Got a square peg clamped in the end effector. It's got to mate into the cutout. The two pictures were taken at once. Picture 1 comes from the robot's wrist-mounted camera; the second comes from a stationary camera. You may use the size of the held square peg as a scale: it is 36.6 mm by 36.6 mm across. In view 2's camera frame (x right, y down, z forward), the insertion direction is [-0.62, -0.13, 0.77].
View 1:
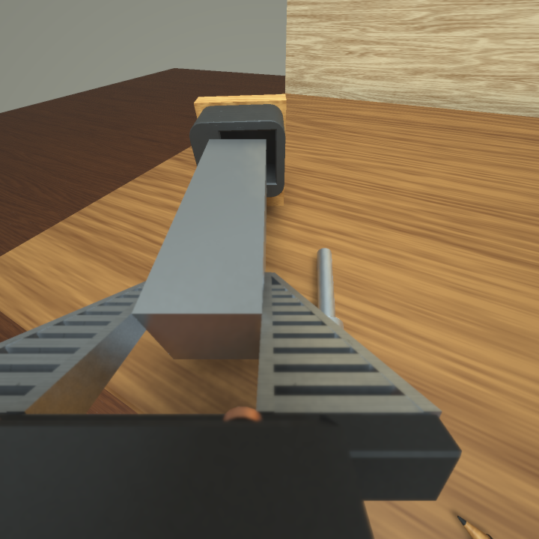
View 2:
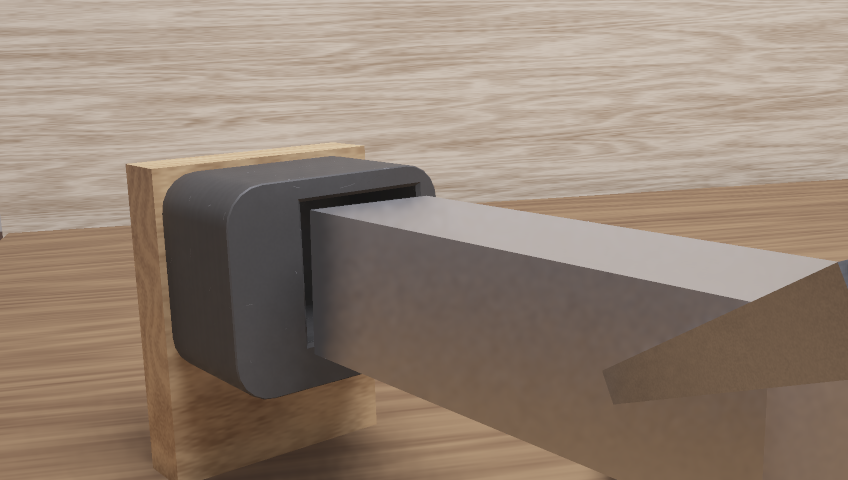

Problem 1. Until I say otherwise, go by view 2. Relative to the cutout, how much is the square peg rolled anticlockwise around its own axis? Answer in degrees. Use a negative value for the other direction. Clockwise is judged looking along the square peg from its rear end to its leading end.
-1
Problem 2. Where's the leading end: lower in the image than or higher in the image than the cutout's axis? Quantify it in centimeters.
lower, 0.20 cm
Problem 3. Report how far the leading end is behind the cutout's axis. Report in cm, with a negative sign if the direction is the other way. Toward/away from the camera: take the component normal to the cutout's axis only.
-0.58
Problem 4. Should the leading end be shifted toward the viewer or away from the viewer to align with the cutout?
away
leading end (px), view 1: (240, 167)
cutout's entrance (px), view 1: (250, 160)
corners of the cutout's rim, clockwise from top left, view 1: (219, 132), (275, 130), (275, 183), (228, 184)
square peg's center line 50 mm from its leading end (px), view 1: (233, 209)
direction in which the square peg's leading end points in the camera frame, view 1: [0.00, -0.76, 0.65]
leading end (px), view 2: (372, 272)
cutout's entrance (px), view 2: (365, 262)
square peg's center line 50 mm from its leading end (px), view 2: (504, 308)
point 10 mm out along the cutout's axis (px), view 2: (387, 268)
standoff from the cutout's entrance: 1.18 cm
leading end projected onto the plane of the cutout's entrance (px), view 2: (346, 265)
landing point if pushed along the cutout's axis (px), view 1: (241, 159)
